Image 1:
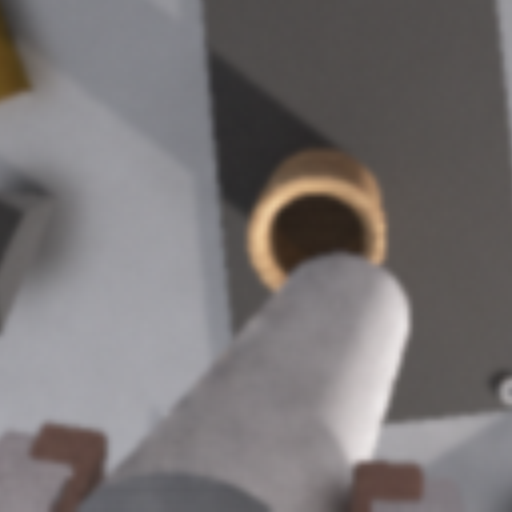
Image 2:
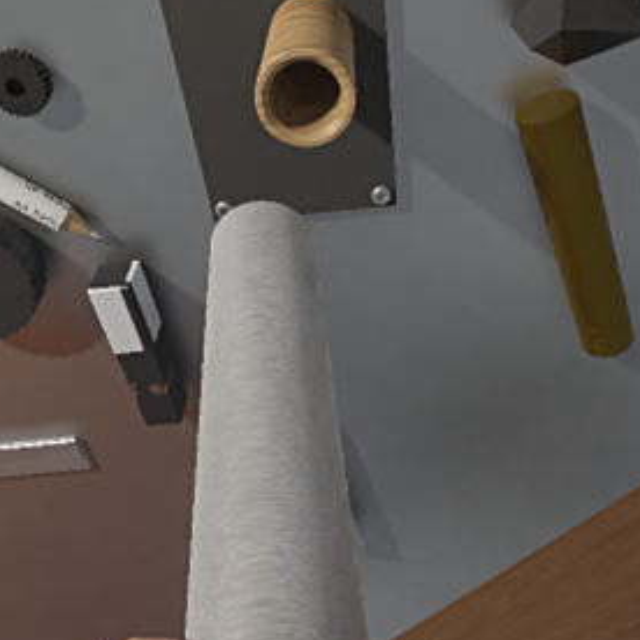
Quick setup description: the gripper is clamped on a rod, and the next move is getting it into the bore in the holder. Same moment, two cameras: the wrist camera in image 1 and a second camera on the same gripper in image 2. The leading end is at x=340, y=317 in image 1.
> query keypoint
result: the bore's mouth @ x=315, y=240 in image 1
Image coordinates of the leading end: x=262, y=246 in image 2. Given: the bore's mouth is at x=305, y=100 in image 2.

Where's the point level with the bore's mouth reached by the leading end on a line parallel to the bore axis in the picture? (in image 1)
x=344, y=238
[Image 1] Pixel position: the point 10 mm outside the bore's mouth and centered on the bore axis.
x=314, y=248
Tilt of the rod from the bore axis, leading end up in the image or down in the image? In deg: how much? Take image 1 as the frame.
0.8 deg down
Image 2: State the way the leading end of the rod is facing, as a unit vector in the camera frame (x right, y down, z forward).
[-0.09, -0.64, 0.76]
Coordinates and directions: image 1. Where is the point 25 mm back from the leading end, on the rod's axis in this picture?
x=318, y=357
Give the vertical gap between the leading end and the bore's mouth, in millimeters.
71
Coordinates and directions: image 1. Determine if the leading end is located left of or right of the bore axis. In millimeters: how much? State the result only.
5 mm right
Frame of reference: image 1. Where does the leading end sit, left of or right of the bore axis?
right
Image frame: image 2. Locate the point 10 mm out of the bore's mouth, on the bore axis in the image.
x=304, y=115
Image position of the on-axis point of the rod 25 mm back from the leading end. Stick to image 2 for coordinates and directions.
x=265, y=331
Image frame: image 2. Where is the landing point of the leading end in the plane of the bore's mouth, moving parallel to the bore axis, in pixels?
x=284, y=102
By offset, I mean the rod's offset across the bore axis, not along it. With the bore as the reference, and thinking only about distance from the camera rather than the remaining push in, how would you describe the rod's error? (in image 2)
Further from the camera than the target
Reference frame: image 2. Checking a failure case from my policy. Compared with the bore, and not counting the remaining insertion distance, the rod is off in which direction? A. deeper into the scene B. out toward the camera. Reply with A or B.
A
